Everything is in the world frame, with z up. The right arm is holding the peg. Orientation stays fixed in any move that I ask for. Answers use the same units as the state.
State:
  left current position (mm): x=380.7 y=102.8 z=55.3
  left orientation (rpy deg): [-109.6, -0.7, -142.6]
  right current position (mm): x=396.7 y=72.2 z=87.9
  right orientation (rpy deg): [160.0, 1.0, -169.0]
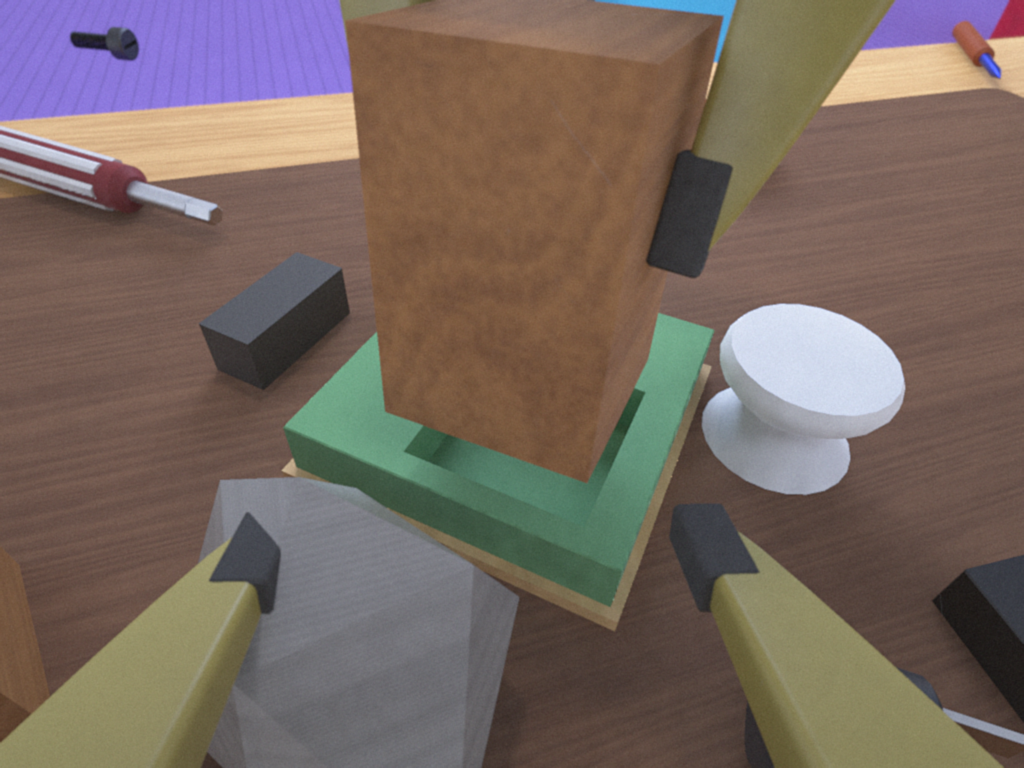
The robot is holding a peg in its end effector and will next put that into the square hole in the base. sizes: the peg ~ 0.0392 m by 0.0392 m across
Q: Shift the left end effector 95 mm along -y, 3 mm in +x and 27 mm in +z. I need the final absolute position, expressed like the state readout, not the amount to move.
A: x=383.7 y=7.8 z=82.3

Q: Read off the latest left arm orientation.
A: [-109.6, -0.7, -142.6]
